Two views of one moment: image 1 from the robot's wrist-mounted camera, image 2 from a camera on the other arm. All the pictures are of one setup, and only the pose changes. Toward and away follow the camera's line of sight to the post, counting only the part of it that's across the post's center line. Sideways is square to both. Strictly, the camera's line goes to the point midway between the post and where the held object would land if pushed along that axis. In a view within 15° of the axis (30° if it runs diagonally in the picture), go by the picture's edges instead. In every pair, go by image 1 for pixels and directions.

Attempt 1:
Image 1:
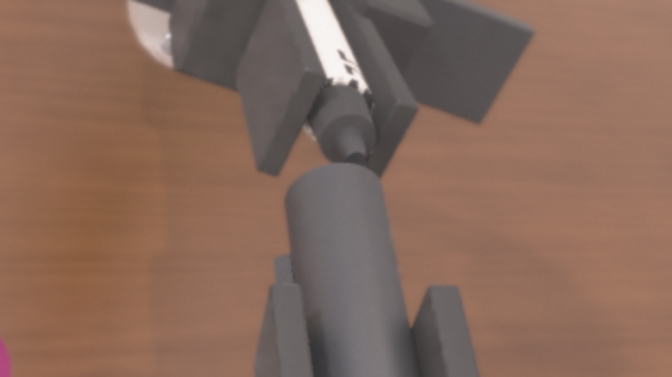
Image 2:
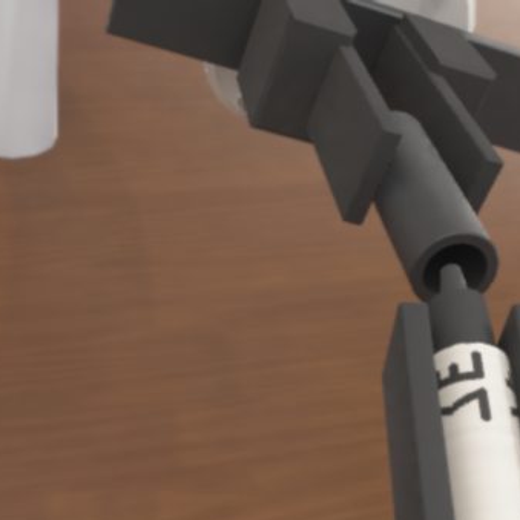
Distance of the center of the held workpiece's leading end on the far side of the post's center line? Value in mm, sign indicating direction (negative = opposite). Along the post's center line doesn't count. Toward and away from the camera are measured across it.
2.0
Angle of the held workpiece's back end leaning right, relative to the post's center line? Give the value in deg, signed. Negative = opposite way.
-7
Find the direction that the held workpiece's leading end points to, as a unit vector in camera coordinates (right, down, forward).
[0.00, -0.82, 0.58]
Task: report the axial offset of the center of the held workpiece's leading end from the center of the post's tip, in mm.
3.8

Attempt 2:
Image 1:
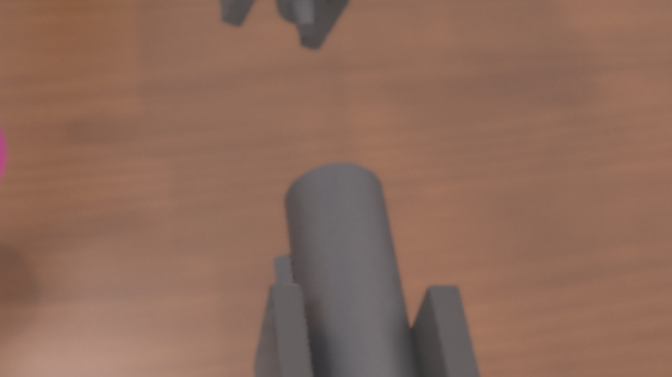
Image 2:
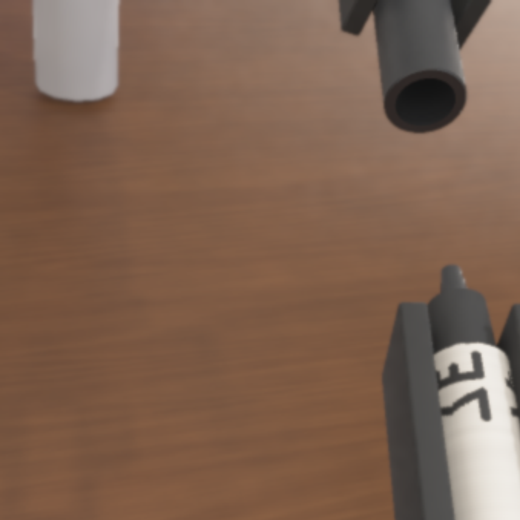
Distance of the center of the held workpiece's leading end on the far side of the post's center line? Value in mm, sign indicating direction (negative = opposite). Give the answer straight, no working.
0.0
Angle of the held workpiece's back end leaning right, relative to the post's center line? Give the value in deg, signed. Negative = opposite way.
0
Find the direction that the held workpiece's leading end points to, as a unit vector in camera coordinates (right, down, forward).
[0.00, -0.82, 0.58]
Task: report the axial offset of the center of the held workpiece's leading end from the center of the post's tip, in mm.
37.5

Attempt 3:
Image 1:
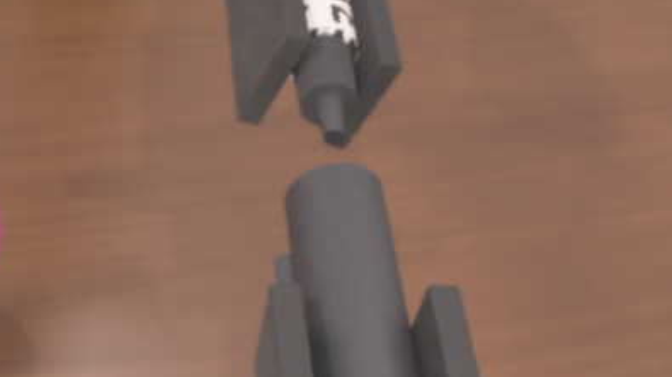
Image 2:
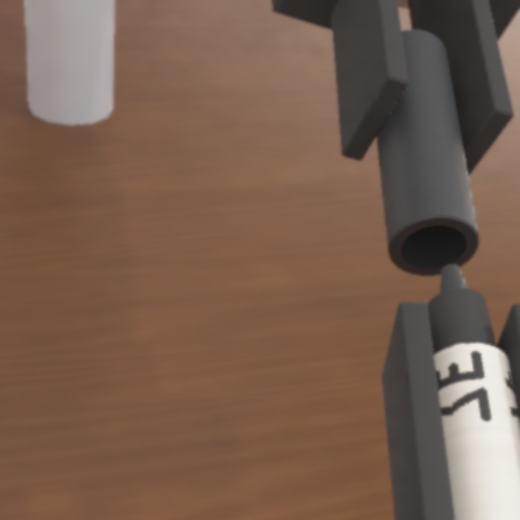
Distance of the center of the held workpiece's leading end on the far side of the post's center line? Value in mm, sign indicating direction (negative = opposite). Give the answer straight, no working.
3.8
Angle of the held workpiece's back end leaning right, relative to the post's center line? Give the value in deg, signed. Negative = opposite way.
0
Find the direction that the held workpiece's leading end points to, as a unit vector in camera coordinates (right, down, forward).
[0.00, -0.82, 0.58]
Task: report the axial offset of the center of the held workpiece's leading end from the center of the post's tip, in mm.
8.0

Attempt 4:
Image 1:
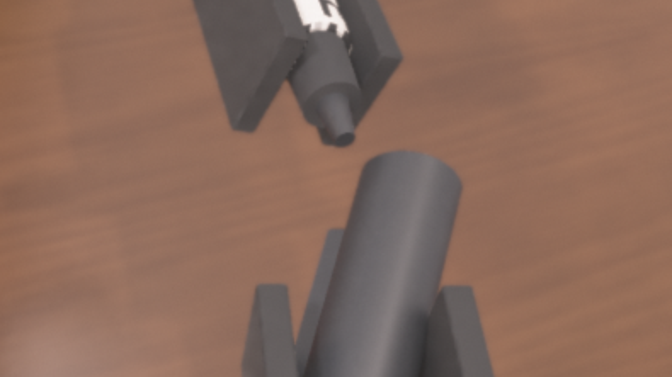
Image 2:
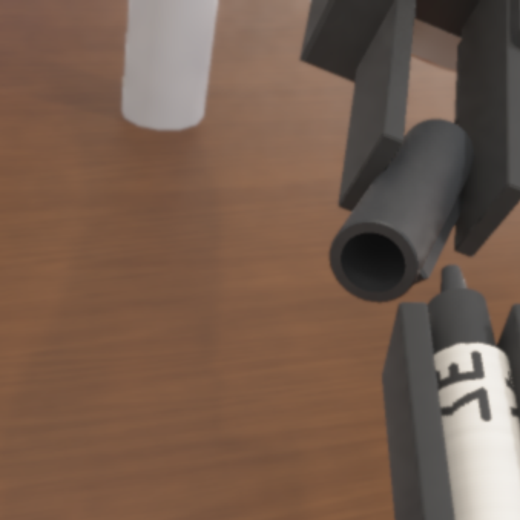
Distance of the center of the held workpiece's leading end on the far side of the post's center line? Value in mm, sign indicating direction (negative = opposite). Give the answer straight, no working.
9.5
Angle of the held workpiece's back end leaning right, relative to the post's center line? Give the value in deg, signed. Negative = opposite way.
-29
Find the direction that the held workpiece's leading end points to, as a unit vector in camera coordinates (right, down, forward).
[0.31, -0.87, 0.38]
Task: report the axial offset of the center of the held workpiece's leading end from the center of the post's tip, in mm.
3.4
